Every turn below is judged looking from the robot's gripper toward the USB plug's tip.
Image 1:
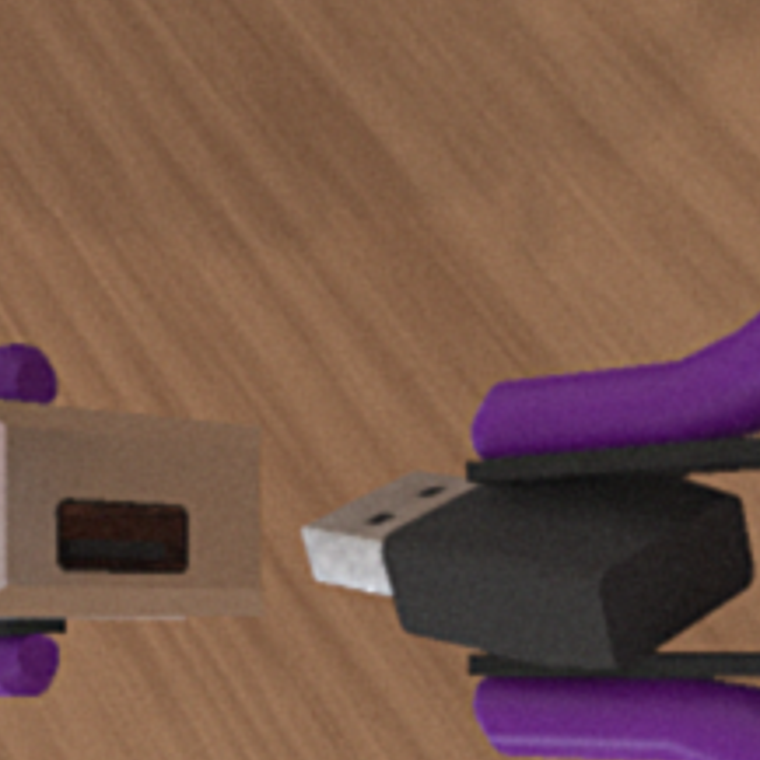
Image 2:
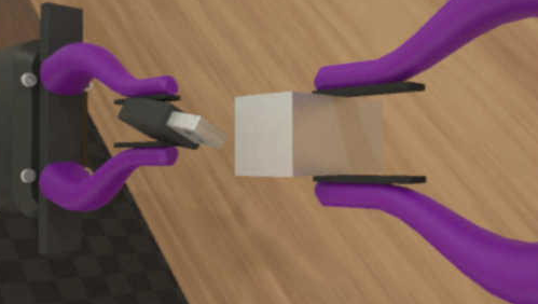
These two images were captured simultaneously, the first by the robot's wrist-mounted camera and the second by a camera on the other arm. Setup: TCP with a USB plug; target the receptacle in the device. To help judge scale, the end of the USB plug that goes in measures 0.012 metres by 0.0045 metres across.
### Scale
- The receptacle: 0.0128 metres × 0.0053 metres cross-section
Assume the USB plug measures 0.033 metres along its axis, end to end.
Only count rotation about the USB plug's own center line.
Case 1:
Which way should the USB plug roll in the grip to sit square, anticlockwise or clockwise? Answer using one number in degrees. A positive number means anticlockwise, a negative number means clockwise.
-25

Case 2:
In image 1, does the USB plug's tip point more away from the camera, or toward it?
Away

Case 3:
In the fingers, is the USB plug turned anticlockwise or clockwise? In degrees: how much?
Anticlockwise, 25 degrees
